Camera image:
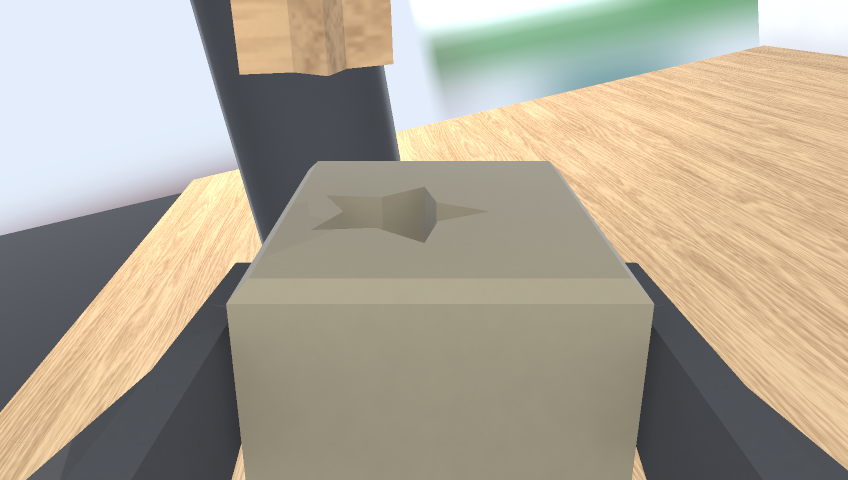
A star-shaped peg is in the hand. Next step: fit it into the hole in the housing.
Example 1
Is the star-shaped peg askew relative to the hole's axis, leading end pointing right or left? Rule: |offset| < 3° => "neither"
neither

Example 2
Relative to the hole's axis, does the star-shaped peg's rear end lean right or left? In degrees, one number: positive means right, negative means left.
-2

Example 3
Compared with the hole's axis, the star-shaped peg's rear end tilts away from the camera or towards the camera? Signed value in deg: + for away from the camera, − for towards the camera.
-1

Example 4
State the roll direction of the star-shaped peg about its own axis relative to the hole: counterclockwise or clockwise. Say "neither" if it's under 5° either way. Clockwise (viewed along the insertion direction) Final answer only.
neither

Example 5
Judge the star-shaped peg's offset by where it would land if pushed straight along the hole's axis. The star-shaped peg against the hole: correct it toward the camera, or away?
toward the camera

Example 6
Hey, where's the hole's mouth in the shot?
[395, 211]

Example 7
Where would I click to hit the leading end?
[315, 66]

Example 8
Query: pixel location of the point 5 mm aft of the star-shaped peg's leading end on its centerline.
[311, 28]

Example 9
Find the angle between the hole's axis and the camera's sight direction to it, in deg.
72°

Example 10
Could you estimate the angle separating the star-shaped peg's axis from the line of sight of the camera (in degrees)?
83°

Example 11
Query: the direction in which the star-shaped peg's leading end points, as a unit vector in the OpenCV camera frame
[0.03, 0.93, 0.36]

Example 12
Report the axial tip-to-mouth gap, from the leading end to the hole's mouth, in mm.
19.9 mm

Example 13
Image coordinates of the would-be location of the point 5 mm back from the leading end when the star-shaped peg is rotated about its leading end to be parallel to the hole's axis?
[312, 28]

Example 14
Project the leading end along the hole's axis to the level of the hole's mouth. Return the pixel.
[322, 205]
